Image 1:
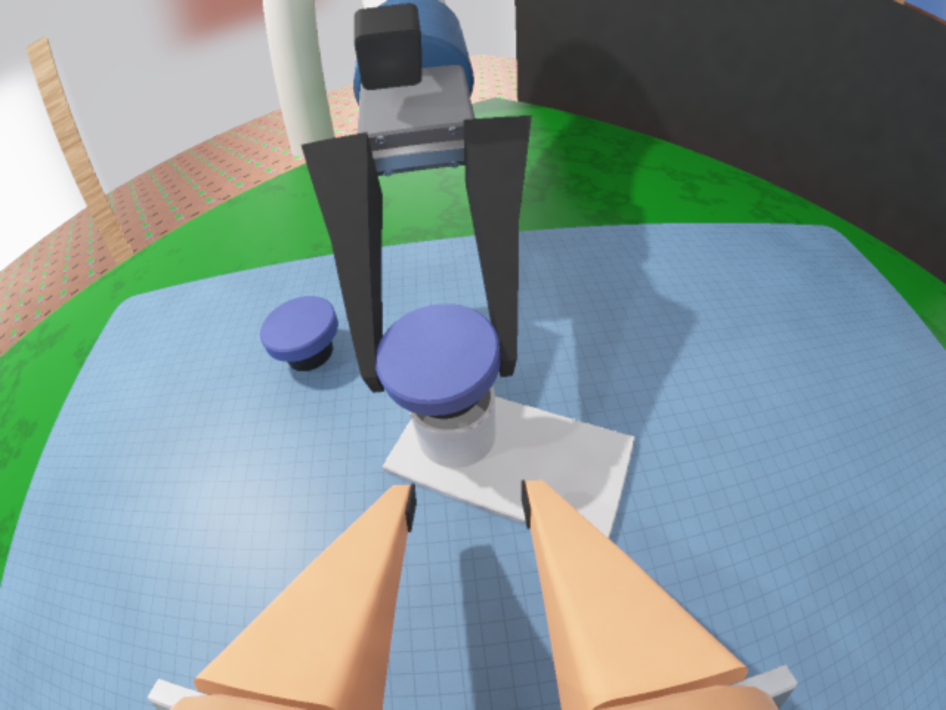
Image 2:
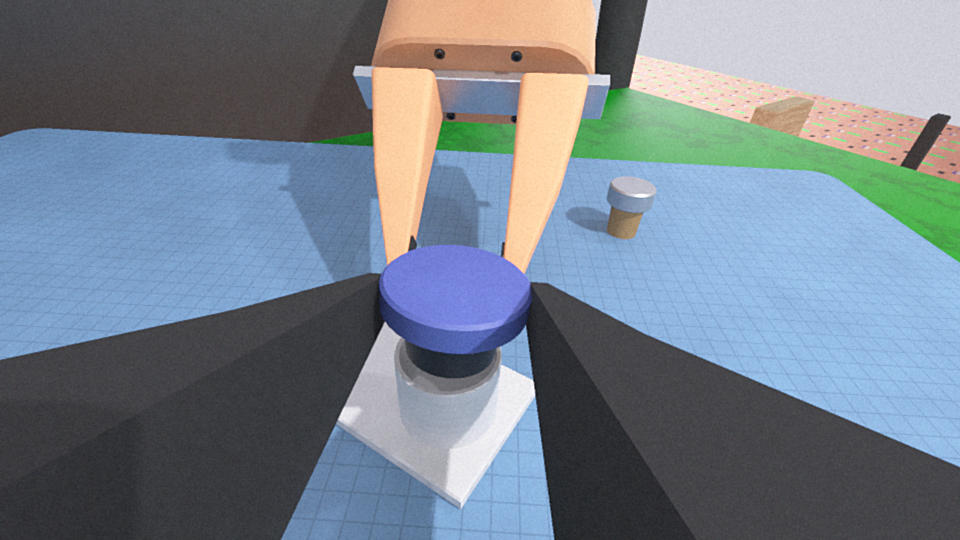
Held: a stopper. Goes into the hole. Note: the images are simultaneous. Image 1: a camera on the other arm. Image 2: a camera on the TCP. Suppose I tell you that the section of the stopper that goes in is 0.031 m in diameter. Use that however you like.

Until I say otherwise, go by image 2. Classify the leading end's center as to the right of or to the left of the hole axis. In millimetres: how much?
1 mm right

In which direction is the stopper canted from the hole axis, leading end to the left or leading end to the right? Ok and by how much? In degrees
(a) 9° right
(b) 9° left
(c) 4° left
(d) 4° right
c

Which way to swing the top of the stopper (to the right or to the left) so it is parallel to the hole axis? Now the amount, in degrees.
4° left

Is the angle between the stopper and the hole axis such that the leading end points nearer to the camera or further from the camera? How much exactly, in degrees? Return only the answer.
5° nearer

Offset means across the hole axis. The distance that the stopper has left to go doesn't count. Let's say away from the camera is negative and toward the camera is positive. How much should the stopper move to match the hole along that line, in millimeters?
-1 mm

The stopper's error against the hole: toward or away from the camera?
Toward
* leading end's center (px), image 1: (447, 387)
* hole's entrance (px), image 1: (450, 396)
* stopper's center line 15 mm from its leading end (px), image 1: (440, 364)
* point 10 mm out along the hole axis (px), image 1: (448, 380)
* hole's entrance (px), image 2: (448, 352)
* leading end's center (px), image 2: (450, 346)
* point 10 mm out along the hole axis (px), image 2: (448, 329)
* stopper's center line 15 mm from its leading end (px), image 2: (454, 307)
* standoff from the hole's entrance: 4 mm
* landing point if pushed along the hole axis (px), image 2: (450, 355)
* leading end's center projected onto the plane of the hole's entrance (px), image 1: (448, 394)

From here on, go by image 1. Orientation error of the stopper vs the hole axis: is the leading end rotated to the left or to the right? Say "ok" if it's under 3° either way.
right
